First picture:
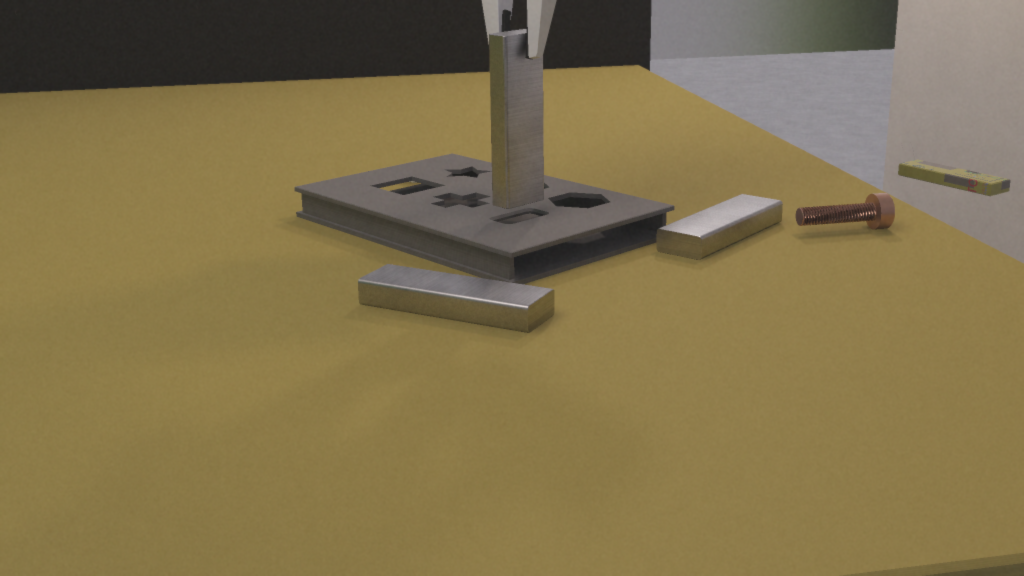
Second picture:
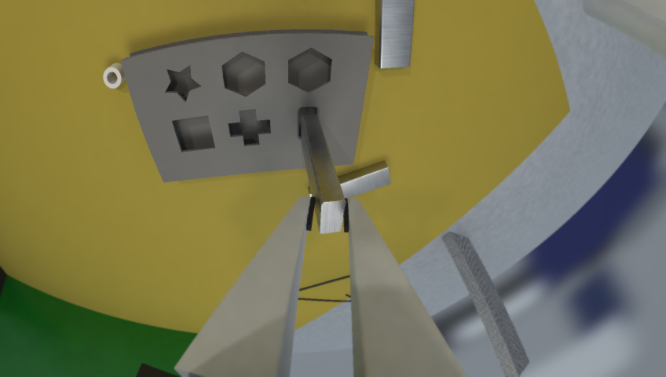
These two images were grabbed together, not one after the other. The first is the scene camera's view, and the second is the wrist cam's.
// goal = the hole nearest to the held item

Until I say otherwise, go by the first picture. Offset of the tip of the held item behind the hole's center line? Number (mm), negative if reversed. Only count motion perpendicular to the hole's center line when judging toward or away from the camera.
-0.4
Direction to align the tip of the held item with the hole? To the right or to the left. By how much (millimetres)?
0.5 mm right
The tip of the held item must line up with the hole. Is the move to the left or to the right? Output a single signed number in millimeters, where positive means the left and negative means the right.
-0.5
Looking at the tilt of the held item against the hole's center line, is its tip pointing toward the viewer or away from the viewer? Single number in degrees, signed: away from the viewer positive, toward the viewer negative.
0
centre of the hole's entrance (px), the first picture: (519, 215)
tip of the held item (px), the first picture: (518, 202)
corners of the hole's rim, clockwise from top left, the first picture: (489, 218), (529, 208), (548, 213), (508, 223)
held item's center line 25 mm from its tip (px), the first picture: (517, 153)
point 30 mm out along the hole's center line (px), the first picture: (518, 157)
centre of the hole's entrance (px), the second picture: (308, 123)
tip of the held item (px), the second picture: (309, 129)
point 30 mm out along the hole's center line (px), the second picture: (313, 146)
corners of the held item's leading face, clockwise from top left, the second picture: (301, 114), (318, 113), (316, 143), (301, 144)
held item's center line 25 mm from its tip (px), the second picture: (314, 149)
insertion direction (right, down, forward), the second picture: [-0.23, -0.70, 0.68]
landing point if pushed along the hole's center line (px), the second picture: (308, 124)
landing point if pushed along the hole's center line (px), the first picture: (518, 216)
